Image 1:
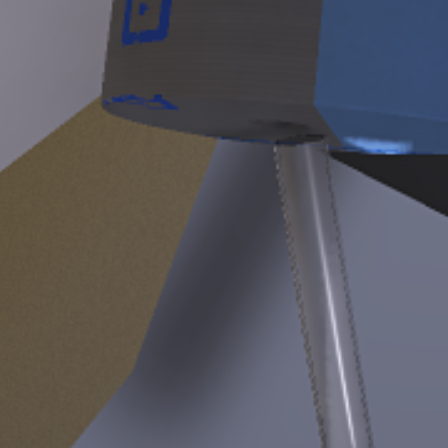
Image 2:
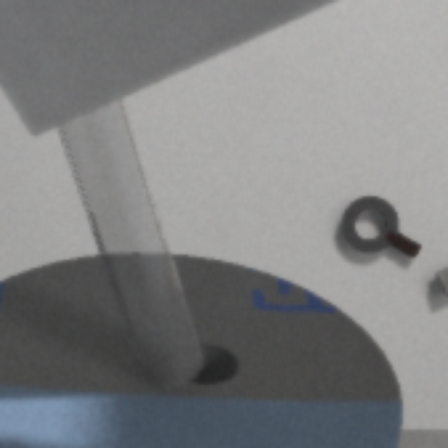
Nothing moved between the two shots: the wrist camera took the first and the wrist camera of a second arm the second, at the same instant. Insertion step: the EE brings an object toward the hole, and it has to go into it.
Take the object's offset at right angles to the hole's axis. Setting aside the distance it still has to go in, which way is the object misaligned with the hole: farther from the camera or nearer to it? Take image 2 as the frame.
Nearer
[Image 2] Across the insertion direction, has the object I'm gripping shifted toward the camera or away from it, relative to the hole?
It has shifted toward the camera.
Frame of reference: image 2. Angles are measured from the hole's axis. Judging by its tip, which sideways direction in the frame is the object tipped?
Right
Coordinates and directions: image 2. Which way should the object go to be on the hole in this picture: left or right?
right
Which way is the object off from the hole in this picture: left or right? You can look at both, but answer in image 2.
left
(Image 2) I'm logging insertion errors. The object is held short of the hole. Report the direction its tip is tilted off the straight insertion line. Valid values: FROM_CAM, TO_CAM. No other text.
FROM_CAM
